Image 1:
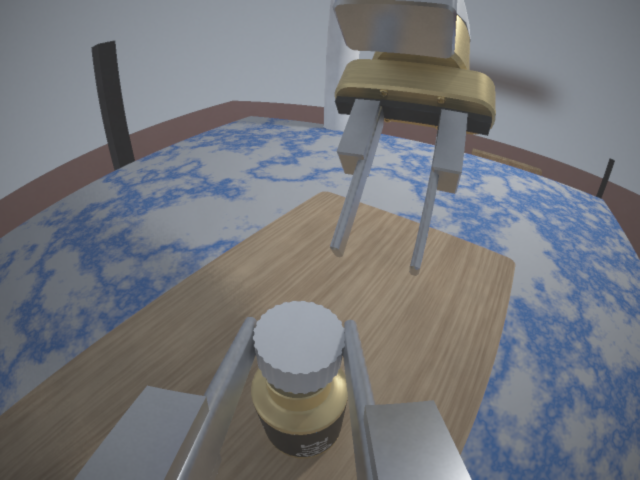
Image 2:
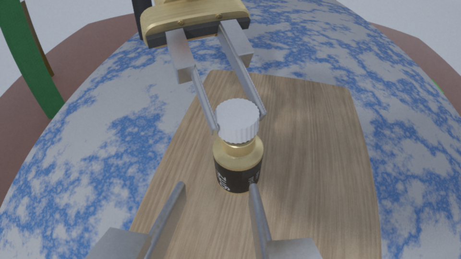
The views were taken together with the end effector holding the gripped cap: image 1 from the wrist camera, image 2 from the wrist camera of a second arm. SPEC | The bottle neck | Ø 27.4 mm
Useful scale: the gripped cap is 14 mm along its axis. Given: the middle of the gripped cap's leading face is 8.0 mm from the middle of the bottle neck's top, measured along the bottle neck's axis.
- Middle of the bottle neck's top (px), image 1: (297, 368)
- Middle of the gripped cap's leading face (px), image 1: (299, 356)
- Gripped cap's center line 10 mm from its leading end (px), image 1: (299, 341)
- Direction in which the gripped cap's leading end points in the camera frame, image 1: [-0.05, 0.81, 0.58]
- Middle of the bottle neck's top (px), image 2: (238, 133)
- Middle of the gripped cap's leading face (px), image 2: (237, 126)
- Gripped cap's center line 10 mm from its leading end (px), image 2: (236, 117)
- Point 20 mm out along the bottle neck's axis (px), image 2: (238, 114)
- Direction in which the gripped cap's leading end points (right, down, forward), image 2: [0.06, 0.67, 0.74]
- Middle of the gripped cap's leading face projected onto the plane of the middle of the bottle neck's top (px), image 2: (237, 134)
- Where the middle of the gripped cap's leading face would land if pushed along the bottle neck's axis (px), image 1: (300, 367)
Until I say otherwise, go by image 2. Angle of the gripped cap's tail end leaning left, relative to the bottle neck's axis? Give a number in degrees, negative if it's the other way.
2
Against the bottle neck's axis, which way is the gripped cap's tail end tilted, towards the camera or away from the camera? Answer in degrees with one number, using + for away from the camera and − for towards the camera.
-1
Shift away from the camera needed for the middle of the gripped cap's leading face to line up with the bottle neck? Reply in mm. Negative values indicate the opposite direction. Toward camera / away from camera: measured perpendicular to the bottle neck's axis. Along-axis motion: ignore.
0.8
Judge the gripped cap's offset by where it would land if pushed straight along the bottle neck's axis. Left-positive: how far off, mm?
0.6 mm
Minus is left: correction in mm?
0.6 mm
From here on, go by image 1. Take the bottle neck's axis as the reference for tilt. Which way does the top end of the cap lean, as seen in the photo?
Right
